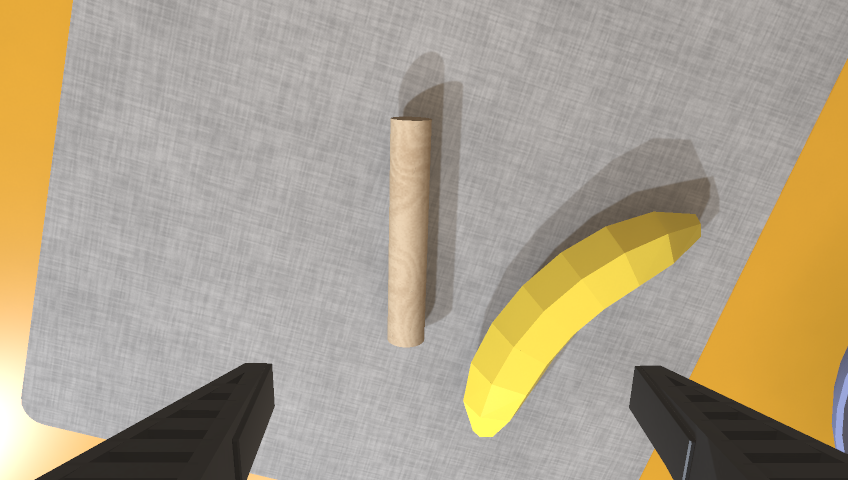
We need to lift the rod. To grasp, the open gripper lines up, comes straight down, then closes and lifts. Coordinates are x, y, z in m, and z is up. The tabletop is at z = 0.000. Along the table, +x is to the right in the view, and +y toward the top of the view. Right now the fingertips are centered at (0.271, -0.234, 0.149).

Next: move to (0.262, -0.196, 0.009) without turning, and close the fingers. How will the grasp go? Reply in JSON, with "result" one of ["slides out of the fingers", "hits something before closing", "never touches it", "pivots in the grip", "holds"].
{"result": "holds"}

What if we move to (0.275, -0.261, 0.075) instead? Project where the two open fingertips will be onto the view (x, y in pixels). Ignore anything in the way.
(343, 339) and (555, 340)

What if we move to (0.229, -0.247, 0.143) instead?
(84, 430) and (421, 431)

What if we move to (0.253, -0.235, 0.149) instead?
(180, 390) and (540, 391)
